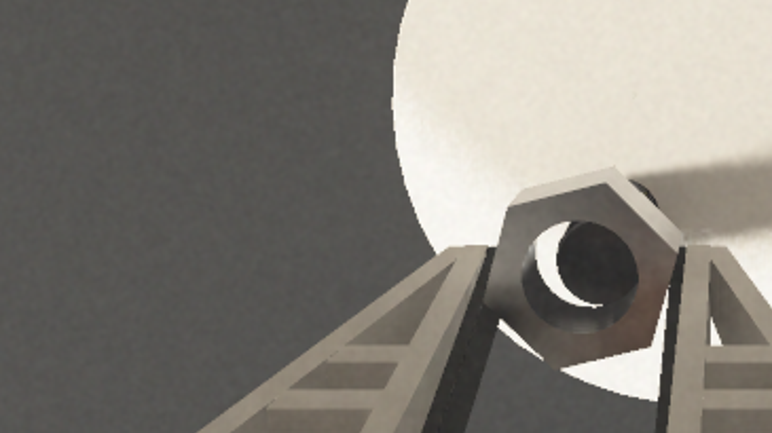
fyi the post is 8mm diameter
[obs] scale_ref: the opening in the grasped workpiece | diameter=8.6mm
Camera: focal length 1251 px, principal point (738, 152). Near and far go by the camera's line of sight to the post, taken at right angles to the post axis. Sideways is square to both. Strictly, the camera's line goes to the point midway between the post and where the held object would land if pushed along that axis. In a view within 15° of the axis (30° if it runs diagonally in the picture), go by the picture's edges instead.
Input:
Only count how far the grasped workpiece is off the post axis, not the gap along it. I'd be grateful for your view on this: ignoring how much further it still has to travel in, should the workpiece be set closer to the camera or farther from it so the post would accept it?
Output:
farther

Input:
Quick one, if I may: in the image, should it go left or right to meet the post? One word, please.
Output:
right

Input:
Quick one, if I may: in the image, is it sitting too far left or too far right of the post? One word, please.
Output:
left

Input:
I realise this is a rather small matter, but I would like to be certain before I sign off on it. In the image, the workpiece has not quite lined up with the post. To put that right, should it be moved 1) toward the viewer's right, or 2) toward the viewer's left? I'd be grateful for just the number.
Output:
1
